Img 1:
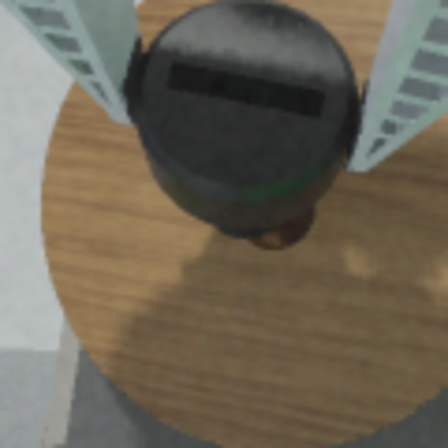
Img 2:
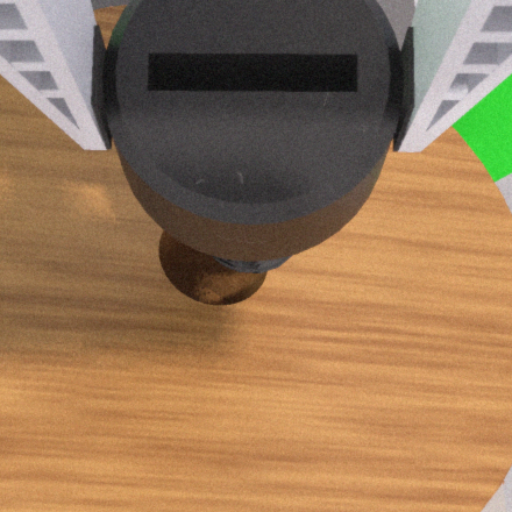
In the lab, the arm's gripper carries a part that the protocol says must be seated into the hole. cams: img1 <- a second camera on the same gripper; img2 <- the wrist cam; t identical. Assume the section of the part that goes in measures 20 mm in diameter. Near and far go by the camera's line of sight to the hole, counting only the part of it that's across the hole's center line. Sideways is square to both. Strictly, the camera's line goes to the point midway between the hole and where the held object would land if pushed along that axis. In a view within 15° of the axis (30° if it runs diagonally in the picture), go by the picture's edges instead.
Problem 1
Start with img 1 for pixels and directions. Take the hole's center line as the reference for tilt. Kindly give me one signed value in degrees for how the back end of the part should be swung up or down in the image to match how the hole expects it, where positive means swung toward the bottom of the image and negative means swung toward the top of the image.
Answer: +16.3°
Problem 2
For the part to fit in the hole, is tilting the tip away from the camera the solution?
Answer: No
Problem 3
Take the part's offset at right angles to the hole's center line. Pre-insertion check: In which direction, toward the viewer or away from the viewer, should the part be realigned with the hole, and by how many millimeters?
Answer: Toward the viewer, 3.9 mm
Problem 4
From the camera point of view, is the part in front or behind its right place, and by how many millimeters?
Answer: Behind, 3.9 mm
